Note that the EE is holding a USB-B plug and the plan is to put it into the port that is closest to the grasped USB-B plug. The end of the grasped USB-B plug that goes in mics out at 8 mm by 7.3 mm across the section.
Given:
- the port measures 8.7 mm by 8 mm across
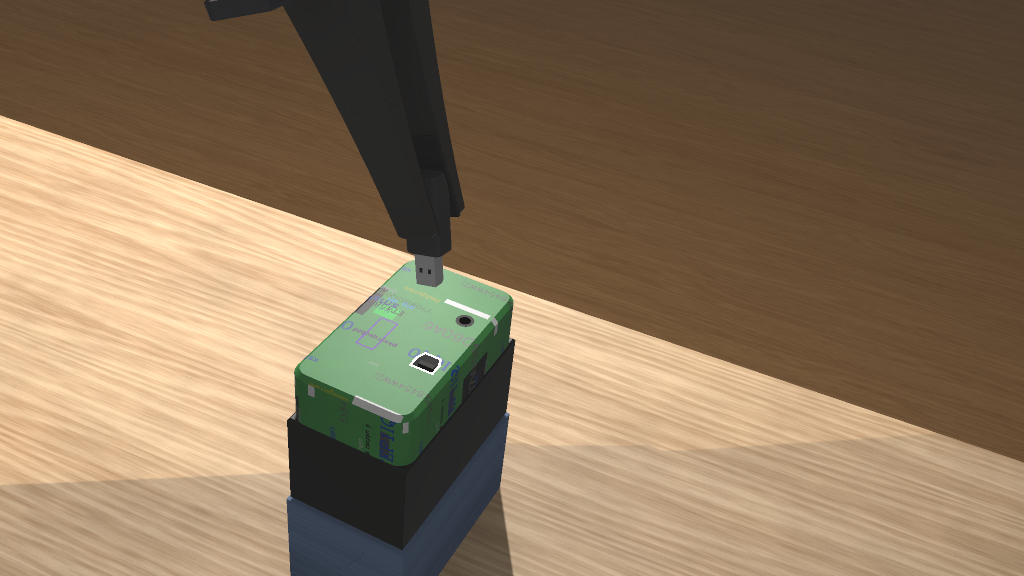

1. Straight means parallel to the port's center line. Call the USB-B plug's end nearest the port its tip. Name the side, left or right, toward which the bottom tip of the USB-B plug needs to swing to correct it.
left

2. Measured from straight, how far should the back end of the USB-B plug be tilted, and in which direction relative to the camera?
14°, toward the camera

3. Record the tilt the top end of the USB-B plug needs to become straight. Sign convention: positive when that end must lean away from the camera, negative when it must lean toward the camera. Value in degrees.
-14°

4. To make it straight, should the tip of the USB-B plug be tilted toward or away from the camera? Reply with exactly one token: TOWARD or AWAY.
AWAY
